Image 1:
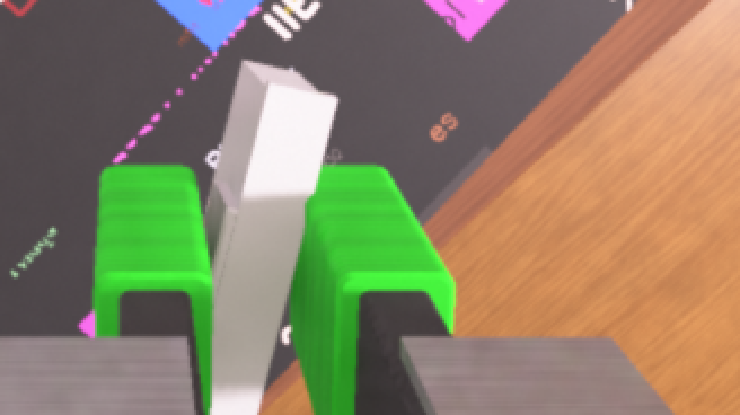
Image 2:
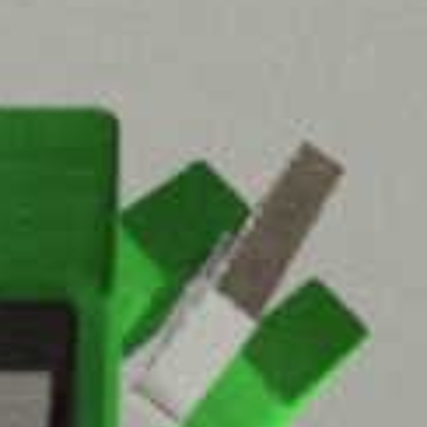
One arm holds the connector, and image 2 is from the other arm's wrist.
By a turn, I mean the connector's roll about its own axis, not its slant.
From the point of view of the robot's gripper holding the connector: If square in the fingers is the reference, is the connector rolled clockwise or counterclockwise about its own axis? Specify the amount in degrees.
Clockwise, 13 degrees
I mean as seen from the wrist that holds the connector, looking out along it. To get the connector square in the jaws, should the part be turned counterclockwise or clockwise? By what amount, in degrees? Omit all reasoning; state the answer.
Counterclockwise, 13 degrees
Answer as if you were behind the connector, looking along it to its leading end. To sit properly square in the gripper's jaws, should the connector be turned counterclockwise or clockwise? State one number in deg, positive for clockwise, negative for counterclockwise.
-13
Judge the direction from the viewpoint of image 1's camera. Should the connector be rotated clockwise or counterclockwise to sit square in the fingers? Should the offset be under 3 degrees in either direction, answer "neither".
Counterclockwise
